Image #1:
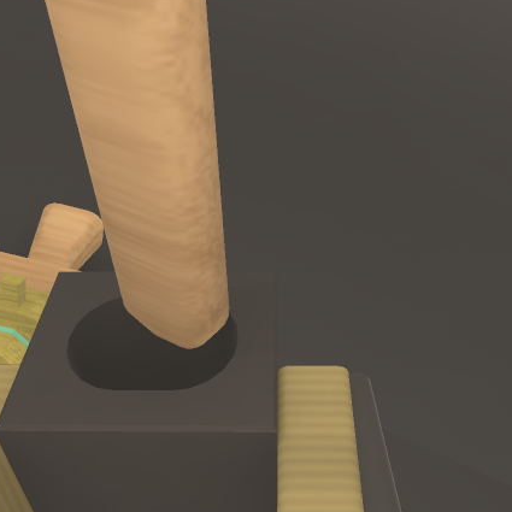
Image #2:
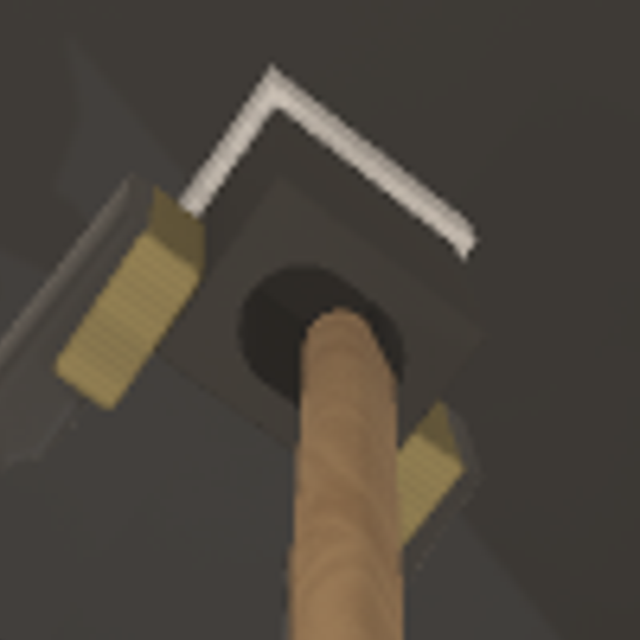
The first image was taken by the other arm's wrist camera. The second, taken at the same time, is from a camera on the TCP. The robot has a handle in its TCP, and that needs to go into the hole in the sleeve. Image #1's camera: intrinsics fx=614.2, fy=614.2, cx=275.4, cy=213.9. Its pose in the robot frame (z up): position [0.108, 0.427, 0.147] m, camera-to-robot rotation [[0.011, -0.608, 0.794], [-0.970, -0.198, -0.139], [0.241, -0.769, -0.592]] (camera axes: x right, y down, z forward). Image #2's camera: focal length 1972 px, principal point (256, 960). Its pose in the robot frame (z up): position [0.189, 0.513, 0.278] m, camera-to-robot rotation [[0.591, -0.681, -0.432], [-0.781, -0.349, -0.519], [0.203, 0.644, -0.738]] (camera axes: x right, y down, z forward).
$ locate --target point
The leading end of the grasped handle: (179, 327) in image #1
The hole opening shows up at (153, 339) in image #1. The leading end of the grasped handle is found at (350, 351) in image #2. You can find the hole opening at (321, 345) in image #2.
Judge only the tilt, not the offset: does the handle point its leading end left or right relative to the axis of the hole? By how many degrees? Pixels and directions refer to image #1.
Right, 1°

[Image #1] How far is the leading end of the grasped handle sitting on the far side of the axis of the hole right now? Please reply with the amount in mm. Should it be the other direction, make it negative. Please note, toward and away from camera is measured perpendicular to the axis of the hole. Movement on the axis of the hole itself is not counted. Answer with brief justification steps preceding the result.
Image #1: leading end at (179, 327), hole at (153, 339)
Image #2: leading end at (350, 351), hole at (321, 345)
Let g be the gap along the axis, d the offset away from image #1's camera, and s the offset to the right in image #1
s ≈ 2.8 mm
In image #1 it looks 0.6 mm out along the axis: 0.67 g + 0.75 d - 0.02 s = 0.6
In image #2 it looks 0.9 mm out along the axis: 0.28 g - 0.85 d + 0.45 s = 0.9
Solving: g = 0.4 mm, d = 0.5 mm
Answer: +0.5

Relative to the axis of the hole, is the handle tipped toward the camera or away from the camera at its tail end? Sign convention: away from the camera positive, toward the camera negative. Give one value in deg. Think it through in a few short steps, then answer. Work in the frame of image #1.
If it were straight, the handle would be seen about 42° from end-on
It's seen about 38° from end-on
Its tail end leans 42 - 38 = 4° toward the camera, so its leading end points away from the camera
Answer: -4

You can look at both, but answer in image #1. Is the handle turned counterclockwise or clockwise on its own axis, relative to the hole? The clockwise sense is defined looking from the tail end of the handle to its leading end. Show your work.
Across its leading end, its midline runs from (153, 315) to (207, 339)
Matched to the hole, that would run from (147, 327) to (211, 327)
So it's rolled about 27° clockwise
Answer: Clockwise

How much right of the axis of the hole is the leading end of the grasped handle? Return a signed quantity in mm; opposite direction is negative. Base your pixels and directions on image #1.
+2.8

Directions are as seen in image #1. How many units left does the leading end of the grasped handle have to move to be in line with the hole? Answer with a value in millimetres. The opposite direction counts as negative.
+2.8
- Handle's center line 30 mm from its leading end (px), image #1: (136, 69)
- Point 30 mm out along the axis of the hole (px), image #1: (103, 65)
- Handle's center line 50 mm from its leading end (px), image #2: (347, 580)
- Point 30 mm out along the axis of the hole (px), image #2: (332, 445)
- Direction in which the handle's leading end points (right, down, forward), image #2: [0.04, -0.60, 0.80]
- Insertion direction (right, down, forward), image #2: [0.00, -0.55, 0.84]
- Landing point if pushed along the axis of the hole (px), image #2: (350, 350)
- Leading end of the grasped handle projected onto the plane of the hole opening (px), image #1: (180, 329)
